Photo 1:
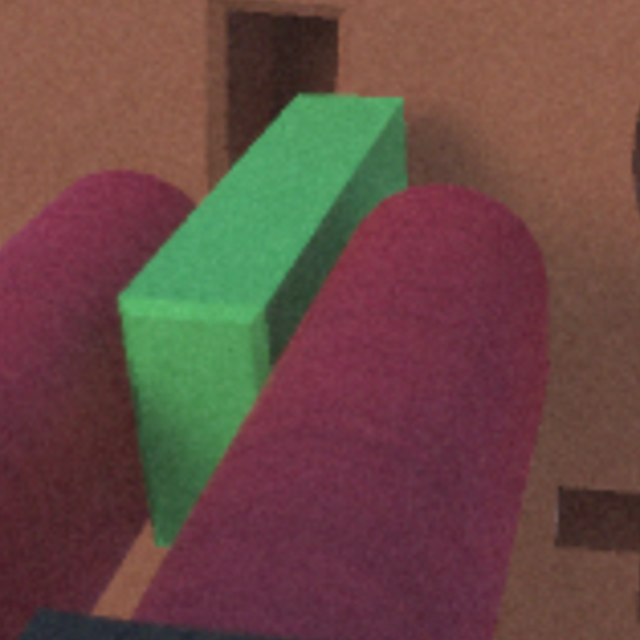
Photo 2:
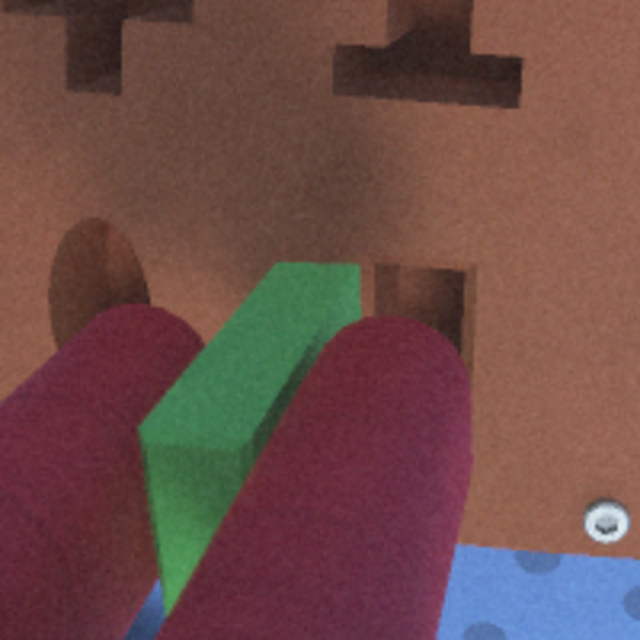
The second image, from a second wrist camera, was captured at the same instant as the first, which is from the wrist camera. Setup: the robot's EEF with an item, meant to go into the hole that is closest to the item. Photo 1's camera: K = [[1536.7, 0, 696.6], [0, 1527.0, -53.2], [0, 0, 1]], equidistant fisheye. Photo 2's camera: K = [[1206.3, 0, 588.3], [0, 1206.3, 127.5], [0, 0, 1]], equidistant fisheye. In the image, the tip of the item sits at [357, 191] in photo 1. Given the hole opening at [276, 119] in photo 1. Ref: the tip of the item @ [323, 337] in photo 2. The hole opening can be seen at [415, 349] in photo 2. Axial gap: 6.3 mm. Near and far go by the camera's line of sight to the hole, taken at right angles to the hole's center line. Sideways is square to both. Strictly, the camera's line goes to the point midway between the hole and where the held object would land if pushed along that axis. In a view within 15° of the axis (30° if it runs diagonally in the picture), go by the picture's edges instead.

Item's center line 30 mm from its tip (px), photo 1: [241, 376]
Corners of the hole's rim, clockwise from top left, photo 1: [221, 13], [334, 22], [332, 222], [223, 211]
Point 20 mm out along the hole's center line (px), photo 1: [199, 212]
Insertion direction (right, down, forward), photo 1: [0.00, -0.20, 0.98]
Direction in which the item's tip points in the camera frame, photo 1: [0.01, -0.19, 0.98]
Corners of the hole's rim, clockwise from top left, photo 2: [372, 266], [463, 274], [457, 427], [369, 419]
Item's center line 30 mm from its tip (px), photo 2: [233, 488]
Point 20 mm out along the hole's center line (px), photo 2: [376, 437]
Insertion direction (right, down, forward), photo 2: [0.03, -0.19, 0.98]
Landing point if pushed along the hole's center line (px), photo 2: [338, 314]
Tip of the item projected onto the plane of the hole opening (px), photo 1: [374, 163]

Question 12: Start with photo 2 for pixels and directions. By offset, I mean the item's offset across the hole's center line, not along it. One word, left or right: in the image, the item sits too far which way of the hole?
left

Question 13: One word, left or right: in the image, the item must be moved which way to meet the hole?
right

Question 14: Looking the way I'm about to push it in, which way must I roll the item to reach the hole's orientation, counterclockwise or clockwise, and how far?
Clockwise, 3°.

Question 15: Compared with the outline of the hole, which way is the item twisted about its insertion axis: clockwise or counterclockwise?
It's twisted counterclockwise.
